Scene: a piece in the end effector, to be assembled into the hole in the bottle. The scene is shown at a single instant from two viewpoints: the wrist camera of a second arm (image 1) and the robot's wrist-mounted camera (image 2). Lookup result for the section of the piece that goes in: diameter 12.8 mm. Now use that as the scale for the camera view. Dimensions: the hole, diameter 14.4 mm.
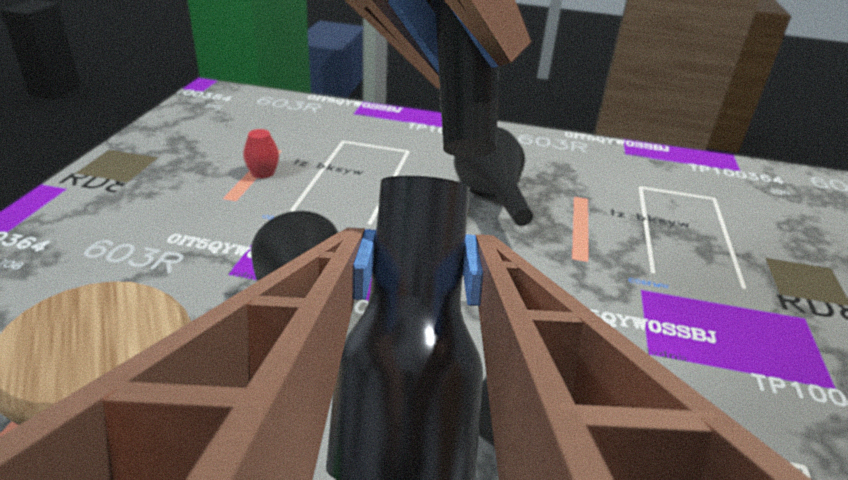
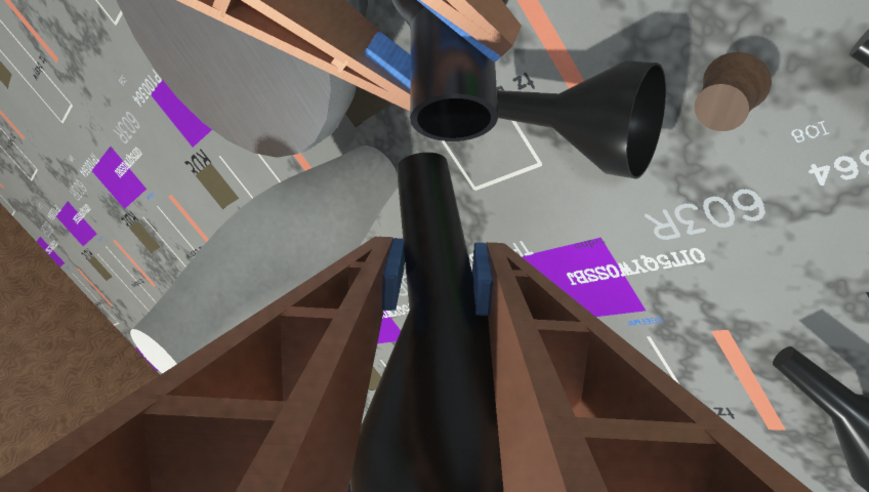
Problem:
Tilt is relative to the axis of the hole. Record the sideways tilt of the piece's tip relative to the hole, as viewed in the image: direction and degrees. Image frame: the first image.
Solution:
Right, 5°
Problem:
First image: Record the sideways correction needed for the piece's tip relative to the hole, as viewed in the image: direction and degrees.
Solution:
Left, 5°
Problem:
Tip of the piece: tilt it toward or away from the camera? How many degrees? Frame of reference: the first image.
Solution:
Away, 6°
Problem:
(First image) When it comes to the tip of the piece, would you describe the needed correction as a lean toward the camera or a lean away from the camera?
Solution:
Away
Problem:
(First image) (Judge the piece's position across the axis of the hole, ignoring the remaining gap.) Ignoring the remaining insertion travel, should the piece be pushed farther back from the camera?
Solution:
Yes.
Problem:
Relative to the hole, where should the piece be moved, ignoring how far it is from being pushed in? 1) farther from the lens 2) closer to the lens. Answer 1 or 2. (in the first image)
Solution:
1
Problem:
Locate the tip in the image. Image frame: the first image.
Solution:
(470, 148)
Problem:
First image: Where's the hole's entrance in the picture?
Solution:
(425, 184)
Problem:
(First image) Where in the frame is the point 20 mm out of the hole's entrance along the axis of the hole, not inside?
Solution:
(433, 84)
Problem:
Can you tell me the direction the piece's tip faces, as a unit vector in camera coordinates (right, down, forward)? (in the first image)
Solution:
[0.01, 0.98, -0.20]
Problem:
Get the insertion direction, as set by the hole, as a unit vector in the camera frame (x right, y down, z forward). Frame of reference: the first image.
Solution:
[-0.08, 0.99, -0.10]
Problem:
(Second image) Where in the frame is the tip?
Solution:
(422, 165)
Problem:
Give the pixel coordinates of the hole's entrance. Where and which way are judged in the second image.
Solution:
(454, 119)
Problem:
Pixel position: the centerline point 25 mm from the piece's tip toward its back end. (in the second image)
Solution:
(440, 283)
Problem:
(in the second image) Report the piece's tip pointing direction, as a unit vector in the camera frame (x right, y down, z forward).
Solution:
[-0.15, -0.92, 0.36]
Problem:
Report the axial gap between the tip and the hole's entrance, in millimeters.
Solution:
7.2
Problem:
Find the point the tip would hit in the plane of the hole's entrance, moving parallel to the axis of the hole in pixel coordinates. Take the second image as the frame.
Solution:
(421, 133)
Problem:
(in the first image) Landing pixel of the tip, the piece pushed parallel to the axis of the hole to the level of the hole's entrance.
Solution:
(467, 185)
